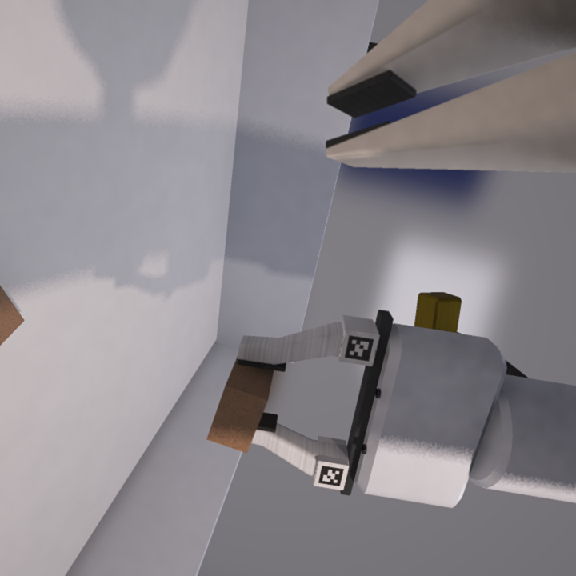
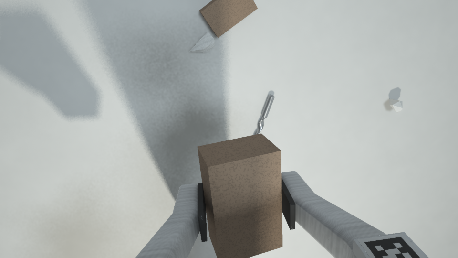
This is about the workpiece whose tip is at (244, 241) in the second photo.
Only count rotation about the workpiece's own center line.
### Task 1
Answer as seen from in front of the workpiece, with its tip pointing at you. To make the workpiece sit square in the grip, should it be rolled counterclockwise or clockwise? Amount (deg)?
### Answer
11.5° counterclockwise
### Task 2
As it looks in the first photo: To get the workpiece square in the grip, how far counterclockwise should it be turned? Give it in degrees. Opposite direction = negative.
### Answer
+11.5
